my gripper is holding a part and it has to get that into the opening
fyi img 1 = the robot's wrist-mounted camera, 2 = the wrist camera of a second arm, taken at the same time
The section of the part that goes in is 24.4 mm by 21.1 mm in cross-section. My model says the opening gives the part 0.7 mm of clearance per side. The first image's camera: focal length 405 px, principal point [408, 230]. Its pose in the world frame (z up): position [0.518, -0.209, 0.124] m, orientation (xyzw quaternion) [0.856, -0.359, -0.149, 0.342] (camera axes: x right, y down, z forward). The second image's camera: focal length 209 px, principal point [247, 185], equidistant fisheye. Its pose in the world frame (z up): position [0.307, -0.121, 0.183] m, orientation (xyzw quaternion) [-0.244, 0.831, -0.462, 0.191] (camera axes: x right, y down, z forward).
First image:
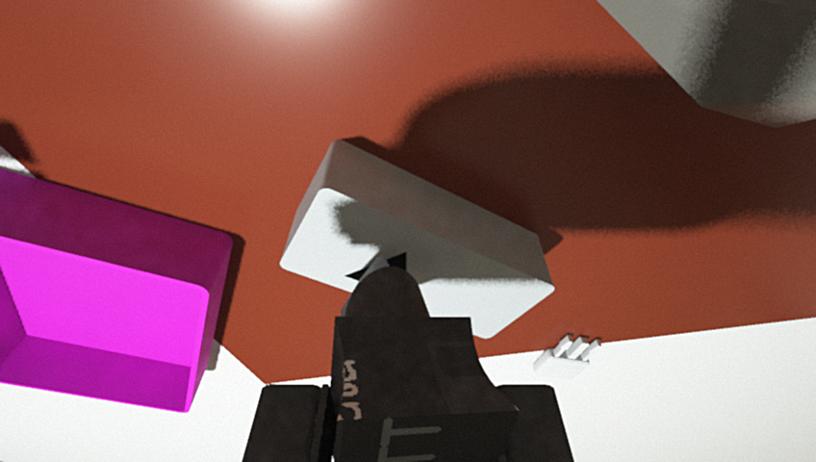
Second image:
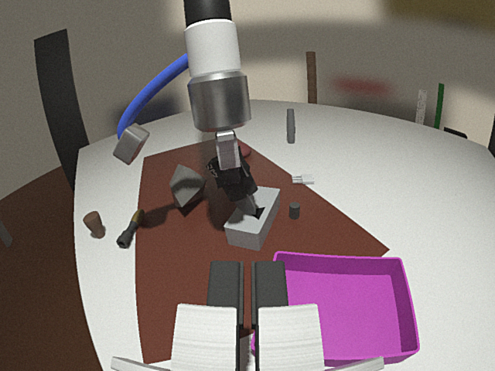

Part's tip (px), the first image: [375, 273]
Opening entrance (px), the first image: [385, 276]
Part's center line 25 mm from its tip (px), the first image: [383, 315]
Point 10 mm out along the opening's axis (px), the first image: [384, 298]
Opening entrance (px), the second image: [256, 212]
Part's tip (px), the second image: [253, 212]
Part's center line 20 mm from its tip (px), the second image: [246, 199]
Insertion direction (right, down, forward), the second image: [0.09, 0.86, 0.50]
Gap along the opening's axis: 2.3 mm
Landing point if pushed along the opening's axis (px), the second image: [253, 214]
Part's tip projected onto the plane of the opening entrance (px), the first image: [375, 268]
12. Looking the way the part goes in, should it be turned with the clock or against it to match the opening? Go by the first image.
With it
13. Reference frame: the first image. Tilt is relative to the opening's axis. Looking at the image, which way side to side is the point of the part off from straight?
Left
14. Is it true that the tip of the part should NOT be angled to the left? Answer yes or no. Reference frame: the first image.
yes
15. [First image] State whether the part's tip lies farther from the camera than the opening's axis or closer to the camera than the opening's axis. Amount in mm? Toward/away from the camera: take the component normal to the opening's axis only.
3.9 mm closer
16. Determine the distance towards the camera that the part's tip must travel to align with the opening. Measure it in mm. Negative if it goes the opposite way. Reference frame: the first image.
-3.9
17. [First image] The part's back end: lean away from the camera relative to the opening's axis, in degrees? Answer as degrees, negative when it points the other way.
-19
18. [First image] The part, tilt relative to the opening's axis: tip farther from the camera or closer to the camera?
Farther
